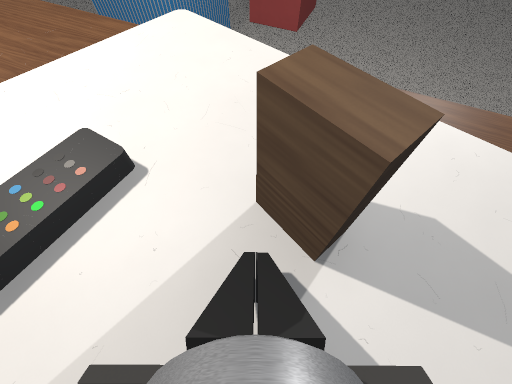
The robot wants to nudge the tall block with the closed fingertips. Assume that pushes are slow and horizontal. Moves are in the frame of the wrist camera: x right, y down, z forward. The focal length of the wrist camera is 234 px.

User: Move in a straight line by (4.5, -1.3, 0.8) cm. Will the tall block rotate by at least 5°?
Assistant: Yes
